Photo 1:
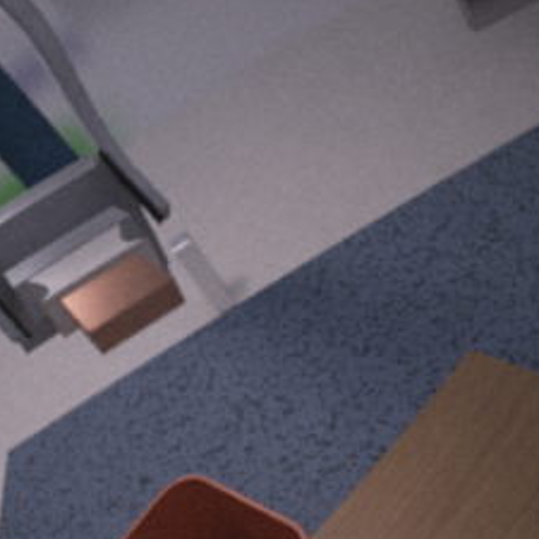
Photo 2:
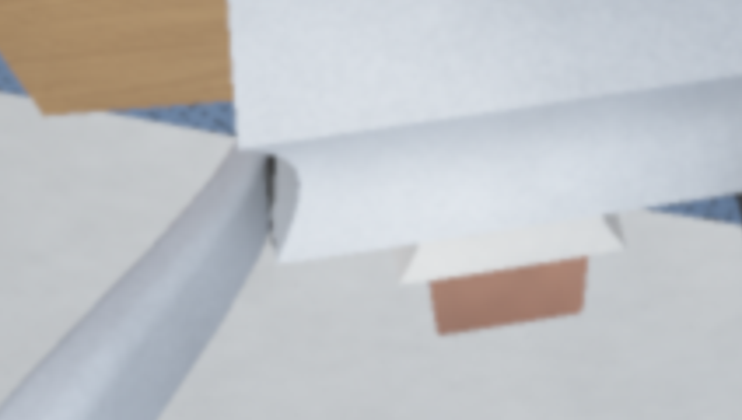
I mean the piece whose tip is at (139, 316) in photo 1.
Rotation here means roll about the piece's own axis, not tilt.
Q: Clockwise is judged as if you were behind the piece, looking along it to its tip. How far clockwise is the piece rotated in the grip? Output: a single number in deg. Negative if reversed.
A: -10

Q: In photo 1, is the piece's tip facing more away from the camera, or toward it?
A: toward

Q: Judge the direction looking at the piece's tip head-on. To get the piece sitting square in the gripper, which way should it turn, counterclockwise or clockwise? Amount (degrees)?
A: counterclockwise, 10 degrees
